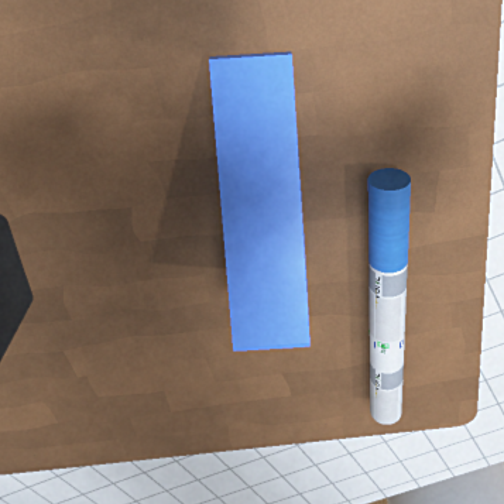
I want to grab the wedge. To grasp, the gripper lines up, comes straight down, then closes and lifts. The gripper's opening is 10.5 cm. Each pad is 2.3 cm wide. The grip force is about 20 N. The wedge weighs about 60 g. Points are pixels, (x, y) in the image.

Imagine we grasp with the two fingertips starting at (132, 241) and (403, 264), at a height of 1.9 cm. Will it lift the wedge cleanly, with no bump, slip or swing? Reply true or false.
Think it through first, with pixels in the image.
Way in: clear.
The fingers overlap it by 2.3 cm from their tips.
Width at the pads: 3.1 cm
Once gripped, the pads press on it head-on.
Weight: about 60 g
Center of mass: (265, 226), 1.1 cm horizontally from the middle of where it's gripped
The pads can hold that.
Answer: true
